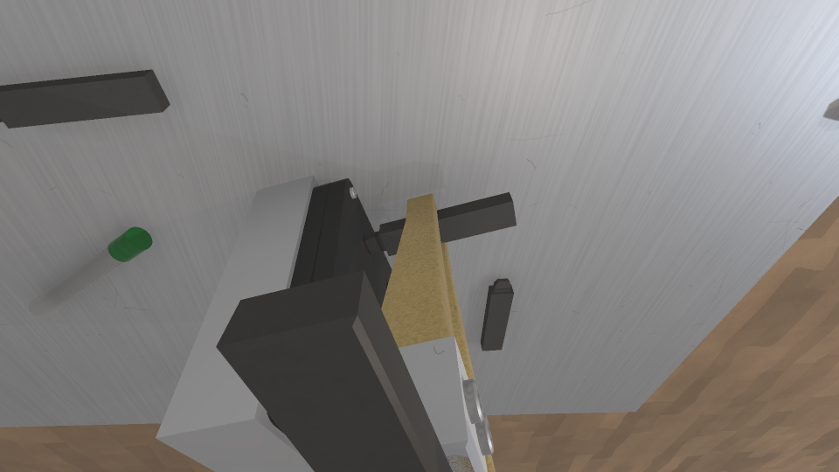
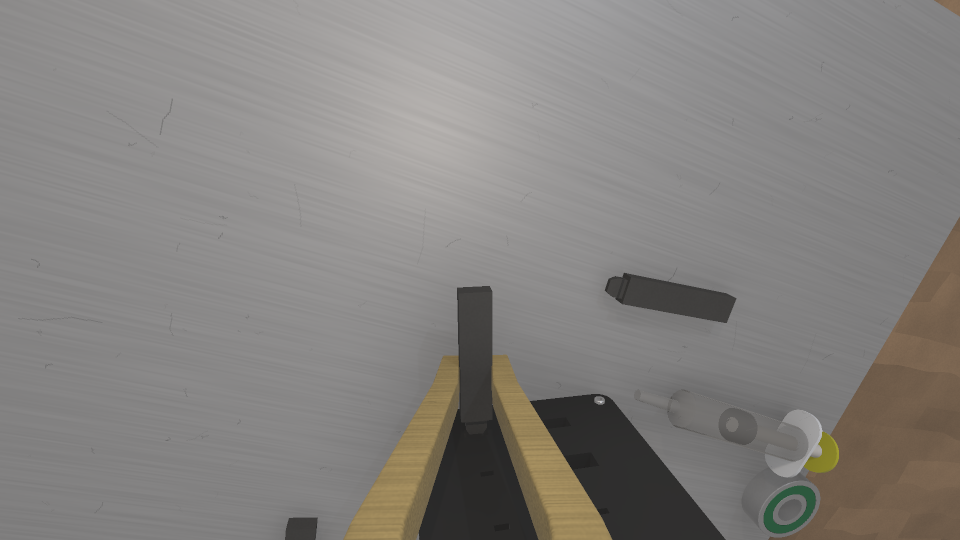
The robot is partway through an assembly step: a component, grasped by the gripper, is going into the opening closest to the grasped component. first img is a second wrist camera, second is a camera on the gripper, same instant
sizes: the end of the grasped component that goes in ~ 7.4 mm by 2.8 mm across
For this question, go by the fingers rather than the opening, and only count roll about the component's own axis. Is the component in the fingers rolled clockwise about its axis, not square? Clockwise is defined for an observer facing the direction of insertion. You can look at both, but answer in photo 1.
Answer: no
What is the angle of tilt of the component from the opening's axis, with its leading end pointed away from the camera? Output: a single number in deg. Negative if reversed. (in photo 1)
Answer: 0
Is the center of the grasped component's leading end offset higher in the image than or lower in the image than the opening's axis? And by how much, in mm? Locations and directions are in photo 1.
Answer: 0.0 mm
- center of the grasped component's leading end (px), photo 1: (367, 244)
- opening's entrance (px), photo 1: (366, 244)
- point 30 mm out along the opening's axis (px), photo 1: (447, 225)
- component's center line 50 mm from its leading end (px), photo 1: (503, 211)
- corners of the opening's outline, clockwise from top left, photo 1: (362, 232), (370, 249), (370, 256), (362, 240)
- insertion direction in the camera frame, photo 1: [-0.96, 0.24, 0.13]
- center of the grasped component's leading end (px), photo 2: (476, 432)
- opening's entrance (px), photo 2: (475, 432)
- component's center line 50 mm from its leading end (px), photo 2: (474, 299)
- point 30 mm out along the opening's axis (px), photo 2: (475, 355)
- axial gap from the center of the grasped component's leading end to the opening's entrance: 0.2 mm
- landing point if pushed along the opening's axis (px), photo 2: (476, 432)
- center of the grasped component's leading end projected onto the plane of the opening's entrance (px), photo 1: (366, 244)
